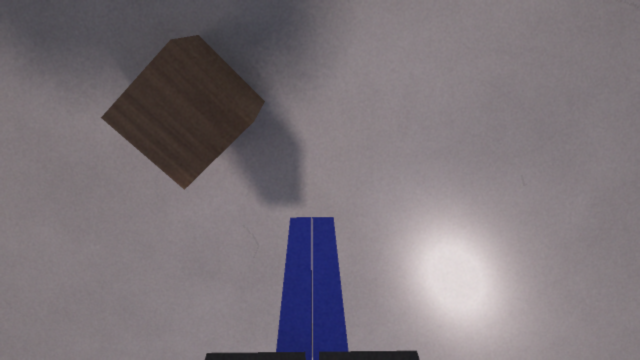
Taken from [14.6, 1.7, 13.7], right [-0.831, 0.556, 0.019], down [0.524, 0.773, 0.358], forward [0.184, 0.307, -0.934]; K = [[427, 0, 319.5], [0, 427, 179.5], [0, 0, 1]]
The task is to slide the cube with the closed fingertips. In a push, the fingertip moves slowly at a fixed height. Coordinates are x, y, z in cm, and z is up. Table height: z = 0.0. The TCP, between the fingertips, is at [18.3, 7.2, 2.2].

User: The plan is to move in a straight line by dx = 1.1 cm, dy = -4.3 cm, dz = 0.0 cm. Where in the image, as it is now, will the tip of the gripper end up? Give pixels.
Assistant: [194, 158]

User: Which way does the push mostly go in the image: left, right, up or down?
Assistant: left

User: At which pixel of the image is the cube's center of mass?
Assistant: [191, 108]

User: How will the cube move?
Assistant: It slides, and turns clockwise by about 20° (seen from above).
